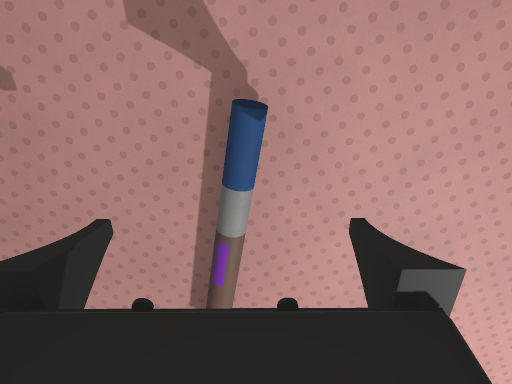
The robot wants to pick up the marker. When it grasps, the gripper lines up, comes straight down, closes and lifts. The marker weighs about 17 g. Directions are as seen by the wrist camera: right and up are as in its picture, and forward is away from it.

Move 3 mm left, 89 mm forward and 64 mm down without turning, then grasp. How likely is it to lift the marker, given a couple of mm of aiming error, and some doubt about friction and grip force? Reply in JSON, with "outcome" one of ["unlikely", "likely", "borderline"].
{"outcome": "likely"}
